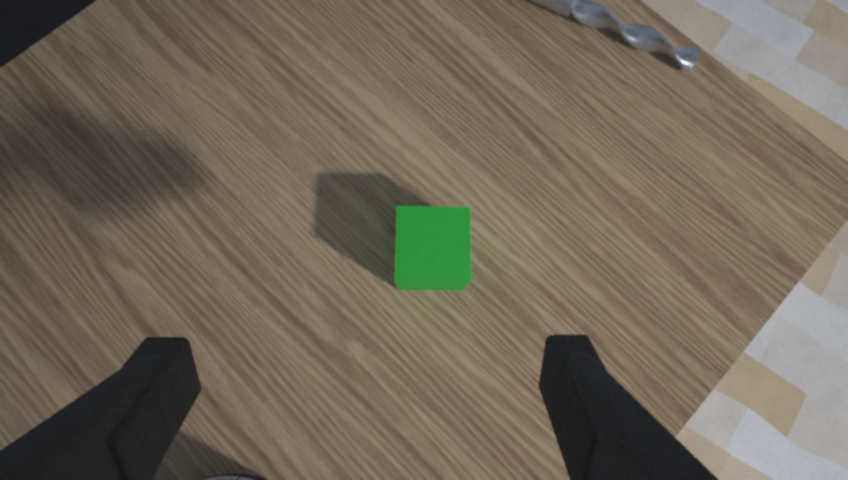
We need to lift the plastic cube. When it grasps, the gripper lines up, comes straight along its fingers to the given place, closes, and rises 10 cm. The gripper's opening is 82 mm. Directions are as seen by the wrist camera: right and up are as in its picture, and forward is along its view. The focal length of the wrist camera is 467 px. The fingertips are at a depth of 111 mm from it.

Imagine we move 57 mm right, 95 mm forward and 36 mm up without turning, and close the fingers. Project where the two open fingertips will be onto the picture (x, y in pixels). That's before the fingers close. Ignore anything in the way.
(430, 223) and (614, 224)

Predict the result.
A finger hits the plastic cube on the way in.

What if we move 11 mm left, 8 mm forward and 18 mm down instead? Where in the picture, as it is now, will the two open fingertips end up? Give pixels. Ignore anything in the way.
(171, 426) and (492, 423)

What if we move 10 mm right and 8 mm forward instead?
(251, 355) and (572, 353)

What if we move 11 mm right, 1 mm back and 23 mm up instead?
(241, 267) and (587, 266)

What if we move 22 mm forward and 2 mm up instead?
(233, 336) and (522, 335)

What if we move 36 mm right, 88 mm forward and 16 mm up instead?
(381, 272) and (572, 271)

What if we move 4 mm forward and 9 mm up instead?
(203, 322) and (537, 320)

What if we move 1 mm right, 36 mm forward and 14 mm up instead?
(257, 287) and (517, 286)
